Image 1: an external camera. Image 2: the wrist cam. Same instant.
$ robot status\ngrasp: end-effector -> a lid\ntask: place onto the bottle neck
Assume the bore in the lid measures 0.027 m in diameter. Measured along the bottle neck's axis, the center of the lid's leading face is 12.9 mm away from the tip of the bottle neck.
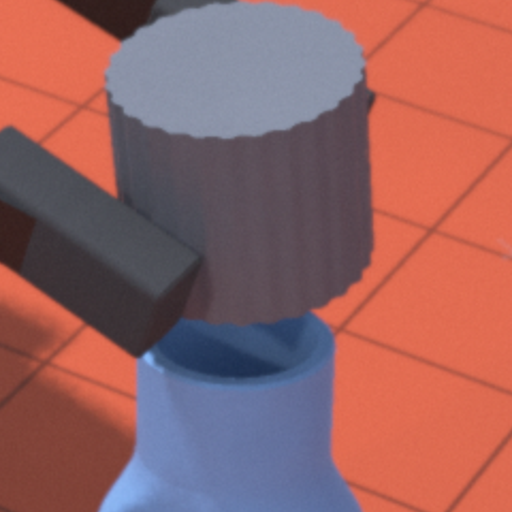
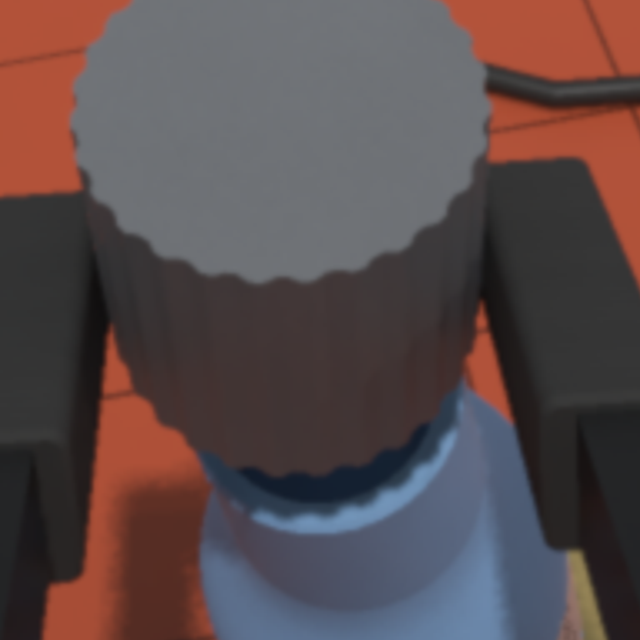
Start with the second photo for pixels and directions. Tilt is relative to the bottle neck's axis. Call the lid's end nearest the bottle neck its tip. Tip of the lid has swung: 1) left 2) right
1

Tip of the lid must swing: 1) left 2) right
2

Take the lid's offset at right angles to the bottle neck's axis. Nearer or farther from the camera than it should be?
farther

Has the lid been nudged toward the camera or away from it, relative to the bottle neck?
Away from it
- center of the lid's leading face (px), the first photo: [248, 251]
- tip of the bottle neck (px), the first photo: [236, 337]
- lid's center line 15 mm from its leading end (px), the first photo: [240, 151]
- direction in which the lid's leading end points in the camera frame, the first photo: [0.10, 0.81, 0.58]
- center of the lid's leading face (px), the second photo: [293, 295]
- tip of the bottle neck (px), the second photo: [322, 387]
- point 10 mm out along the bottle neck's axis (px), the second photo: [301, 329]
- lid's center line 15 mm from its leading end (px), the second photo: [285, 192]
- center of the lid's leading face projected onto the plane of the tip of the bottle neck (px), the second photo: [320, 372]
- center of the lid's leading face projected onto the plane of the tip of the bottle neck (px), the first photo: [246, 340]
